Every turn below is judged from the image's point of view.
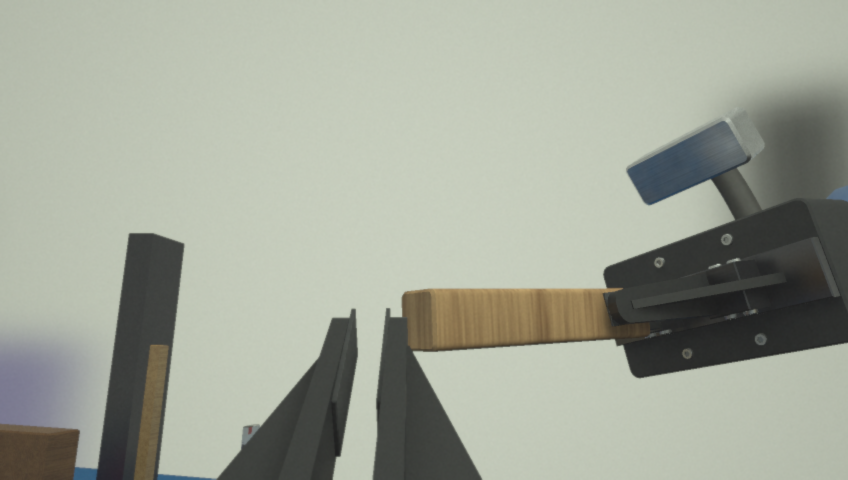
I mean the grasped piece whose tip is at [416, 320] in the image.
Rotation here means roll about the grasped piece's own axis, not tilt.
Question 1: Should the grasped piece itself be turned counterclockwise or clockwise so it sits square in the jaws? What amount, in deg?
10.9° counterclockwise
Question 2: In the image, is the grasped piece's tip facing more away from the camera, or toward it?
toward
